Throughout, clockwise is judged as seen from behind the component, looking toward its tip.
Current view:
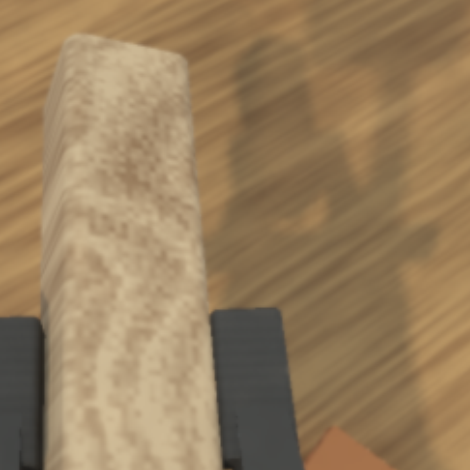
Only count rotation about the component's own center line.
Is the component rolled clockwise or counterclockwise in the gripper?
Clockwise

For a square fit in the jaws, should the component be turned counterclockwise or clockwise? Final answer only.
Counterclockwise
